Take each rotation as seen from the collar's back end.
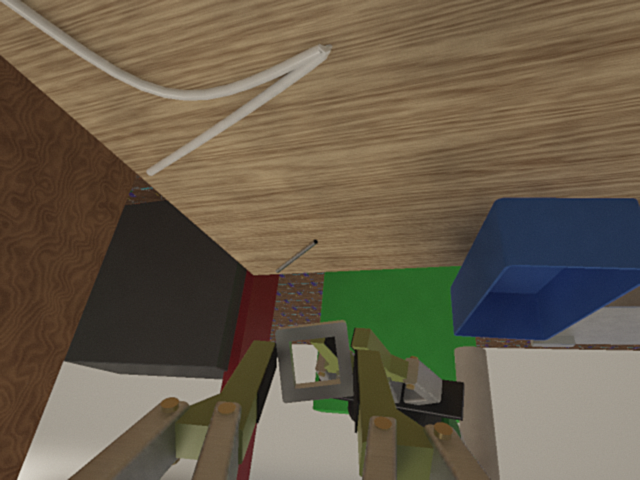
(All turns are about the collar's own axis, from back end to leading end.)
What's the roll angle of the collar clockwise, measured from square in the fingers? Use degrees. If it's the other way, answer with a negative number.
-11.1
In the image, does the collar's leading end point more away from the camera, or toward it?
Away
